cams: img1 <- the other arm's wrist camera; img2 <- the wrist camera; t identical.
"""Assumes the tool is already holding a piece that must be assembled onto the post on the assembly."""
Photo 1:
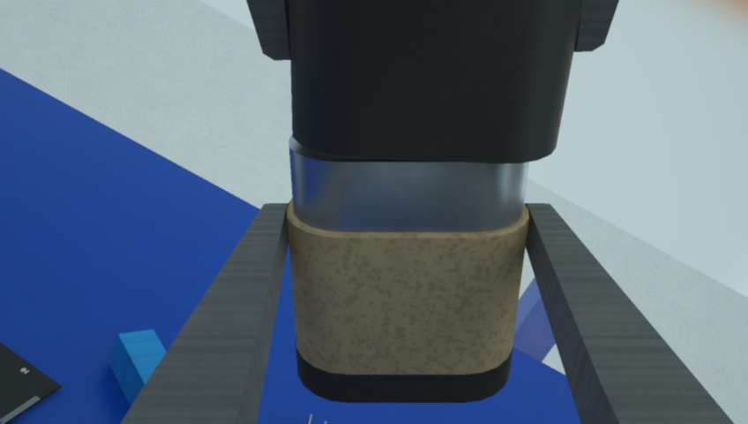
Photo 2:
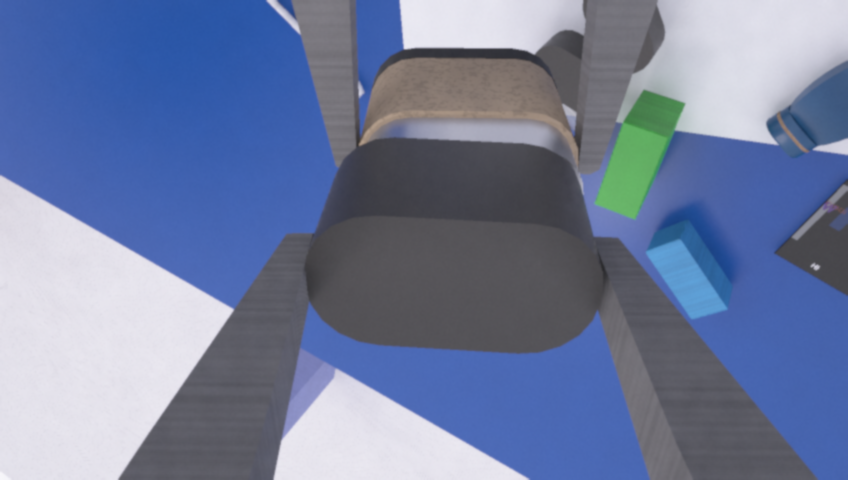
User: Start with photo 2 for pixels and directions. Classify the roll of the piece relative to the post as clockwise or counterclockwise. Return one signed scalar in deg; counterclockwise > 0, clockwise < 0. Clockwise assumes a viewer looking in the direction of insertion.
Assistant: -1

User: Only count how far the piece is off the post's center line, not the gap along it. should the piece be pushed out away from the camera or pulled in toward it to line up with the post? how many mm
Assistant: pushed out away from the camera, 0.7 mm

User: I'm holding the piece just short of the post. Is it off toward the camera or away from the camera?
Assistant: It's off toward the camera.

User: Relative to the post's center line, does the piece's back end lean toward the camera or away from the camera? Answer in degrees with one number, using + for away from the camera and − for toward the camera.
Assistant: 0

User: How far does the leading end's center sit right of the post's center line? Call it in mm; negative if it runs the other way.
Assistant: -3.0

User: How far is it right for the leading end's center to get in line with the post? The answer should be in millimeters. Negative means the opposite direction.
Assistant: +3.0

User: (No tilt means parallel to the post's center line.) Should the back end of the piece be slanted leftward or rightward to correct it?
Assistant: It should be slanted rightward.

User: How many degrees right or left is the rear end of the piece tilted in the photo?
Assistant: 2° left.

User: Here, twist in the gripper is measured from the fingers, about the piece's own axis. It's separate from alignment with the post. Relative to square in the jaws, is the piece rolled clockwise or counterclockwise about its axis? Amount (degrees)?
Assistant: 0°
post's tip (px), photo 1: (408, 138)
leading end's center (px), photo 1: (422, 134)
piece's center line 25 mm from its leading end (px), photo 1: (431, 16)
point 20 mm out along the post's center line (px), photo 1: (411, 47)
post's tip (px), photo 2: (468, 201)
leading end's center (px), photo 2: (456, 201)
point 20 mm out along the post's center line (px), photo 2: (471, 250)
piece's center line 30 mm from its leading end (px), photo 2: (452, 280)
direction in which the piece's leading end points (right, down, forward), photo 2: [0.07, -0.56, 0.83]
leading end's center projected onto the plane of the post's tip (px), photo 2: (456, 198)
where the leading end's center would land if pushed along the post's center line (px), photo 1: (422, 139)

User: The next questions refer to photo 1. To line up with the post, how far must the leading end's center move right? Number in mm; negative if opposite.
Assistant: -3.0

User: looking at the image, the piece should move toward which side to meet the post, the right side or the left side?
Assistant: the left side

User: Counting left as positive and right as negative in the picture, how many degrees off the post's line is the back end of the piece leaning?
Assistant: -2°

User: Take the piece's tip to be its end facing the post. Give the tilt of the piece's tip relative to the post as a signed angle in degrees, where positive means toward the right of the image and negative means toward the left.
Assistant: -2°
